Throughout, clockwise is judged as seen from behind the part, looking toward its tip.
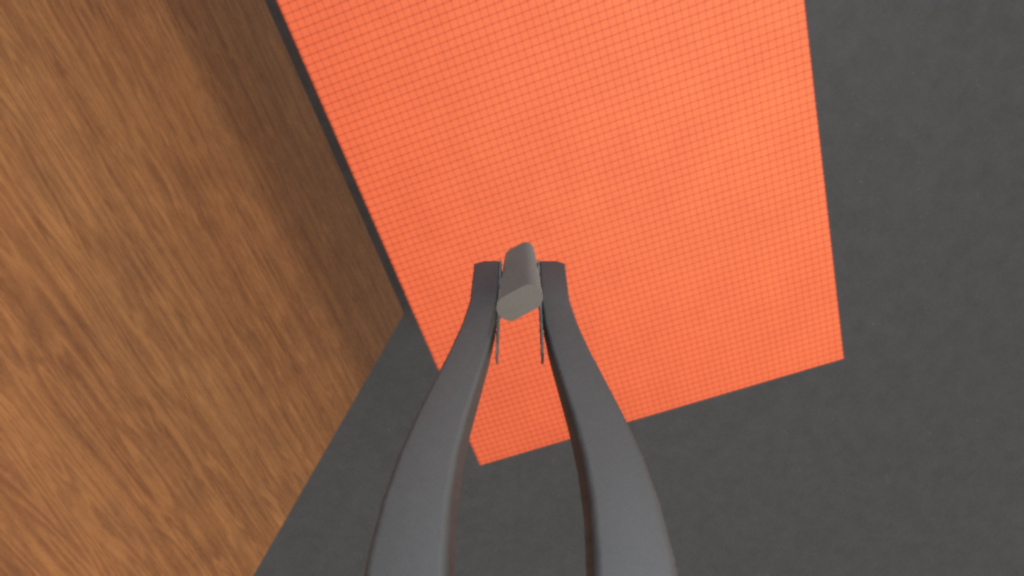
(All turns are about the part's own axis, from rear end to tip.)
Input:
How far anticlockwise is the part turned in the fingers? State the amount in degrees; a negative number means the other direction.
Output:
29
